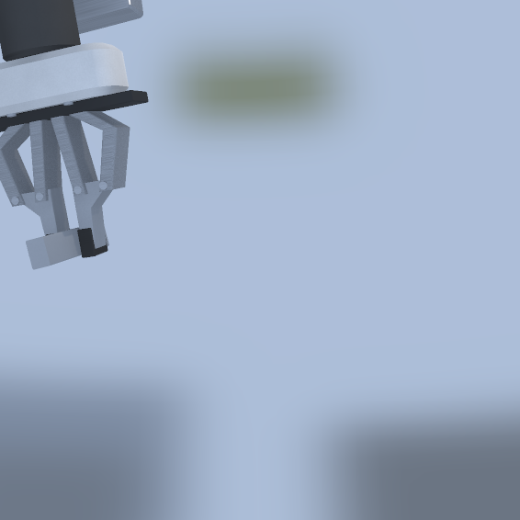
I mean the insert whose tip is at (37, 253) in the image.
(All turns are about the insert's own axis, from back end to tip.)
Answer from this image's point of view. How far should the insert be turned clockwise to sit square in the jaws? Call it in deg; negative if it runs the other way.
5
